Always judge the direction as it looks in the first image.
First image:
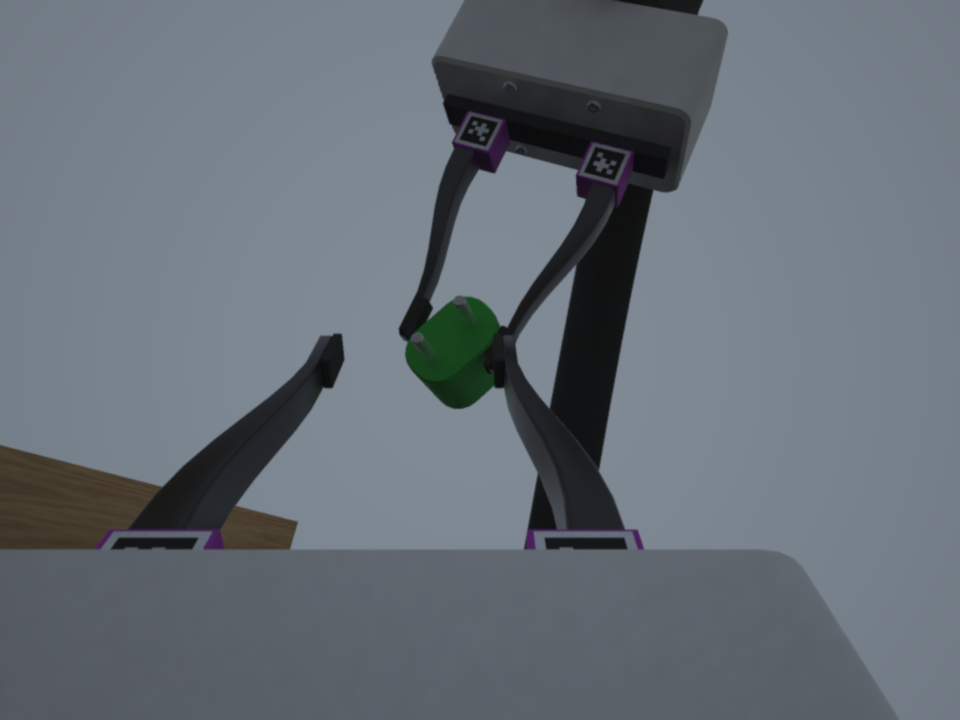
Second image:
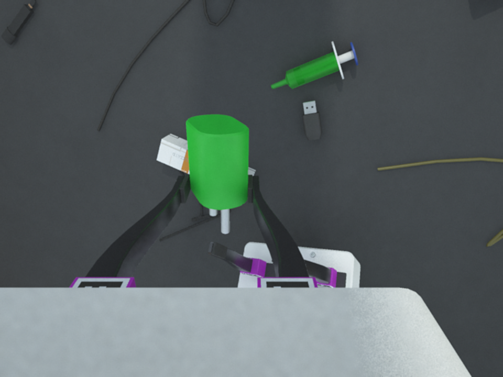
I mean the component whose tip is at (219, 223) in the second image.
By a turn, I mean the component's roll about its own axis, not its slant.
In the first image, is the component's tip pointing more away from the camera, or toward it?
Toward
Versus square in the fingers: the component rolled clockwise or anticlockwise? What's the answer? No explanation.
Clockwise
